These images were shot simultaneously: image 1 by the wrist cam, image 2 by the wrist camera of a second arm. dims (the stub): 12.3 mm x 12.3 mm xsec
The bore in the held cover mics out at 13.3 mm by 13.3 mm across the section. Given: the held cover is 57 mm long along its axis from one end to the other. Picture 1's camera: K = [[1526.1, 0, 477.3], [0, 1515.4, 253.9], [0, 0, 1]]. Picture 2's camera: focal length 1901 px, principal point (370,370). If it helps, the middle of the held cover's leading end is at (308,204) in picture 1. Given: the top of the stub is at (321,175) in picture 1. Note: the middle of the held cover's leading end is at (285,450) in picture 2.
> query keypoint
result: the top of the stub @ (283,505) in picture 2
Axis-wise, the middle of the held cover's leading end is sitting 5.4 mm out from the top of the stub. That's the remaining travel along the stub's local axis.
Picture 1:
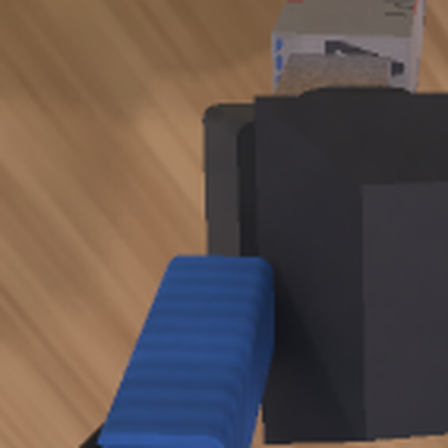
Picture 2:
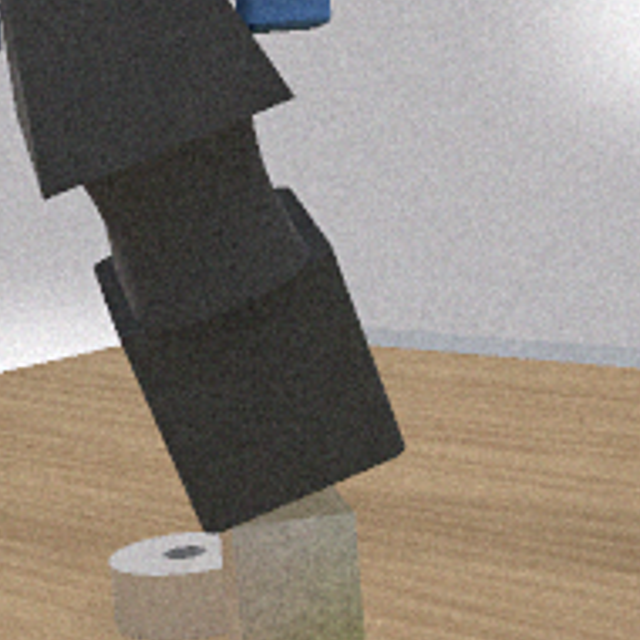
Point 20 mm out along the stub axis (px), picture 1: (303,247)
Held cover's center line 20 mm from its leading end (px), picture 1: (351,231)
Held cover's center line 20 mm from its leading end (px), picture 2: (217,281)
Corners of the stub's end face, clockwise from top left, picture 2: (215,499), (331,484), (354,512), (231,528)
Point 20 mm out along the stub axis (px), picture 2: (265,311)
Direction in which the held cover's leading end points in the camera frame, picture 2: [0.31, 0.84, 0.44]
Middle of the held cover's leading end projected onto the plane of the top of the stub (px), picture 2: (290,501)
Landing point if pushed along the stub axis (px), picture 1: (313,186)
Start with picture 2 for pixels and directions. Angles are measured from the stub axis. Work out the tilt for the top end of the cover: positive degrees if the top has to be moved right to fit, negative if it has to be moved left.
+15°
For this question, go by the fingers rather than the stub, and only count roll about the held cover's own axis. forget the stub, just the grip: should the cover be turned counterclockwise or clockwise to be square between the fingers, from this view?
clockwise
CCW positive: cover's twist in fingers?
+2°
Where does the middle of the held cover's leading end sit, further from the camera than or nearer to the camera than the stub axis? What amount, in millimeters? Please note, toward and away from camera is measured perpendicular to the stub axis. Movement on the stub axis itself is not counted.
Further, 1 mm
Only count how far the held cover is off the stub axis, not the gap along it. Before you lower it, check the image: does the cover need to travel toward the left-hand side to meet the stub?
Yes
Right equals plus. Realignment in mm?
-1 mm
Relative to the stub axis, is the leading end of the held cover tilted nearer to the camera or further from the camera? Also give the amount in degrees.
Further, 16 deg
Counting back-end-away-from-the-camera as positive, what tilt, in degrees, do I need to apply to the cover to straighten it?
16 degrees
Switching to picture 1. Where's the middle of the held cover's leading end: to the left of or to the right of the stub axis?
Left
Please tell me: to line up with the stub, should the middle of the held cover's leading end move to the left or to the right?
Right
